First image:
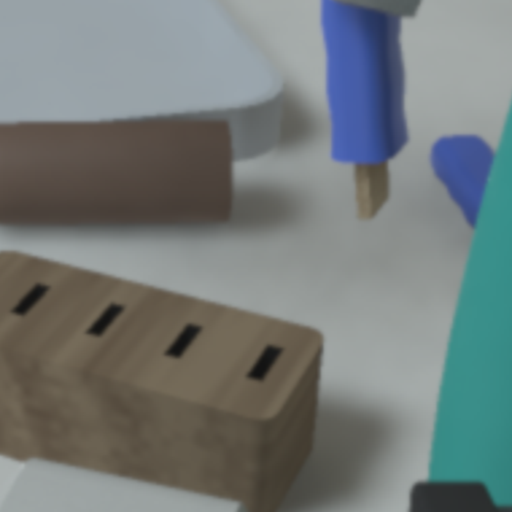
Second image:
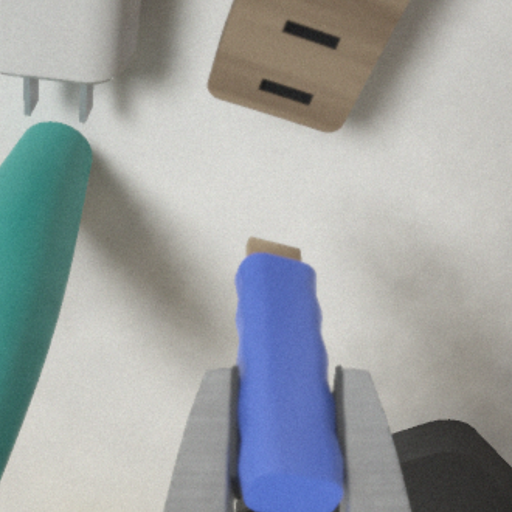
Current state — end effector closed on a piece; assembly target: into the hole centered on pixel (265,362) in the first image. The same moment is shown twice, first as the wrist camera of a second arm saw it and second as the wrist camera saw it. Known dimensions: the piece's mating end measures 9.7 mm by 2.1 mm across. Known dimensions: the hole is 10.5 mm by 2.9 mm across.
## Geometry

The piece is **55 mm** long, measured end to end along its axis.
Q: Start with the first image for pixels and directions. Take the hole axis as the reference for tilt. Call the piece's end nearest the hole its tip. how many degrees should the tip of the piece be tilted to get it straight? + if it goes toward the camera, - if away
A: -7°

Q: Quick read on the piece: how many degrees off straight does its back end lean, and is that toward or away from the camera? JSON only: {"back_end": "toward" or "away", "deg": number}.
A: {"back_end": "away", "deg": 7}

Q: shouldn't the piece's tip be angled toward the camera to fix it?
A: no

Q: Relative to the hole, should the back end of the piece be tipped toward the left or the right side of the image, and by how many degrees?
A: Toward the right side, 9 degrees

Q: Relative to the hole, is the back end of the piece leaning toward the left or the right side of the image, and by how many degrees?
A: Toward the left side, 9 degrees

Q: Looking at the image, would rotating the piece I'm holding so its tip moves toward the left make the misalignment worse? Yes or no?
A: No

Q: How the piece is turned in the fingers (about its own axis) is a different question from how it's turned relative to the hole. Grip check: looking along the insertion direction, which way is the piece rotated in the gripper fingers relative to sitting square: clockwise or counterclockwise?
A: Clockwise

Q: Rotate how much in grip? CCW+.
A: +20°

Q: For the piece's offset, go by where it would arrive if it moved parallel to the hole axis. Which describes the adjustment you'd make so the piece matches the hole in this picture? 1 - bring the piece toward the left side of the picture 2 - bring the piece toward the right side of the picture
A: 1

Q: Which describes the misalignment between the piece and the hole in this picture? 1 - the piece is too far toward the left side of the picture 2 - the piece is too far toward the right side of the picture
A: 2
